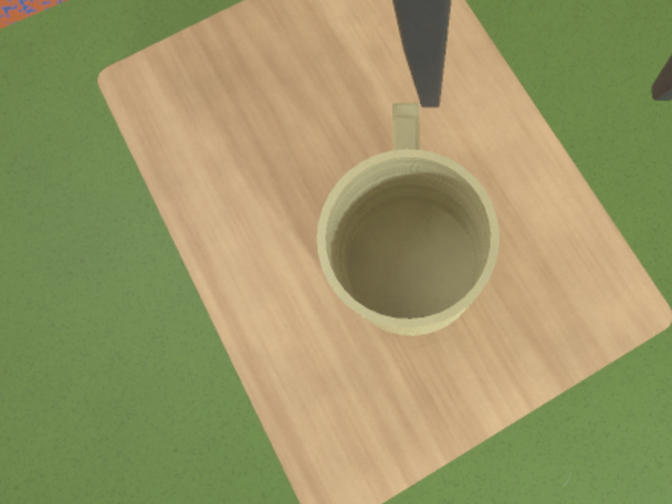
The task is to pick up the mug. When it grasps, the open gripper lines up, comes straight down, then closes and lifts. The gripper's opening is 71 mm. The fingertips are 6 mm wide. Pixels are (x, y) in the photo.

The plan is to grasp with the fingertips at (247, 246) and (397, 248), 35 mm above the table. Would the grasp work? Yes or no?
Yes
